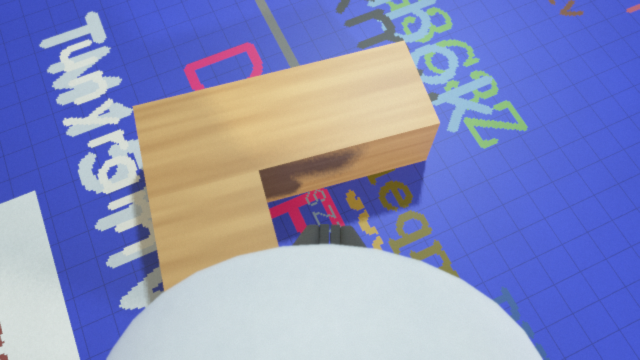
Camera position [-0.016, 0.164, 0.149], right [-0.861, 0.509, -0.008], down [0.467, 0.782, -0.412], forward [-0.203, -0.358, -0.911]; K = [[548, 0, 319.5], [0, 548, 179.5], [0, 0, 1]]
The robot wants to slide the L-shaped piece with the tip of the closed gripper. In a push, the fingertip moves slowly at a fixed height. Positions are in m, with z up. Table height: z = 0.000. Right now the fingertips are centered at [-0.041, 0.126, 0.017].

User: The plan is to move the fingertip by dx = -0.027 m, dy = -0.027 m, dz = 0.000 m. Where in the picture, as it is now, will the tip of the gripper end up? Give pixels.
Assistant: [363, 107]

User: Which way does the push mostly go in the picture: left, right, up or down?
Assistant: up

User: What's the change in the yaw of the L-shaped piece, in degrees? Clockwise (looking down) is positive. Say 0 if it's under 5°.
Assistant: -19
